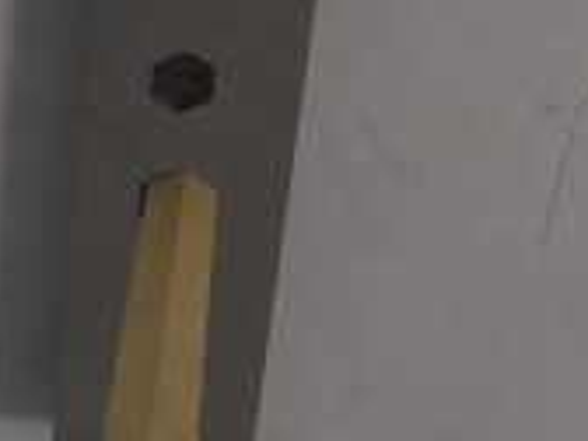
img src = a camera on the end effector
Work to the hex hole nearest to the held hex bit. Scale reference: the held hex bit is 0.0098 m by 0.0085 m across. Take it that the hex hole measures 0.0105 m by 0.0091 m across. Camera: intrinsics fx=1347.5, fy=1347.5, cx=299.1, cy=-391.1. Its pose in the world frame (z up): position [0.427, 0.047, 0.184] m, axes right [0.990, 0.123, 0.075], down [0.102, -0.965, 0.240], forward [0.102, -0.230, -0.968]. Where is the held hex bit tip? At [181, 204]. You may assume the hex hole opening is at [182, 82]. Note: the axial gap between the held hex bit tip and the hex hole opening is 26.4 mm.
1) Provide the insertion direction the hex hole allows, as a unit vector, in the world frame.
[0.00, 0.00, -1.00]
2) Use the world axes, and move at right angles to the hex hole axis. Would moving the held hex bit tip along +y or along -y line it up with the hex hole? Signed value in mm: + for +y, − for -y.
0
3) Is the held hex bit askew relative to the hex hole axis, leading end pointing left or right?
Right
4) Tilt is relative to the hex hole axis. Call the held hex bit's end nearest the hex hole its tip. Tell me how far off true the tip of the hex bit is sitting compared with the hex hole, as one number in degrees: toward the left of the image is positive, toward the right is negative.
-3°
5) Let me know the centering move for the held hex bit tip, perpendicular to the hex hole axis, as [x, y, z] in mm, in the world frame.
[0.0, -0.1, 0.0]
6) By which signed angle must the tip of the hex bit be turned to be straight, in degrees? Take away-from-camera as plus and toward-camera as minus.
-10°
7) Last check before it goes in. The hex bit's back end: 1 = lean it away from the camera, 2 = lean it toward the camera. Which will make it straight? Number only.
1
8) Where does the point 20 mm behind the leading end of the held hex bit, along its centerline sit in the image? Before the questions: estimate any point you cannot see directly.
[168, 295]
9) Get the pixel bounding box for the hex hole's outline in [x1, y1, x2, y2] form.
[150, 51, 215, 112]
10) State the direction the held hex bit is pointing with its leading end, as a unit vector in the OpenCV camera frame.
[-0.02, -0.06, 1.00]
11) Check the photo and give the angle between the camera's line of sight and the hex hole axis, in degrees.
33
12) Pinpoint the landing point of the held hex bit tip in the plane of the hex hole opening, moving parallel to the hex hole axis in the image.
[182, 81]
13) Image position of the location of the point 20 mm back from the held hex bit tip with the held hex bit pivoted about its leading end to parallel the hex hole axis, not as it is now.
[179, 325]
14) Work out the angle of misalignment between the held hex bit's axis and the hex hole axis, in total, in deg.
11
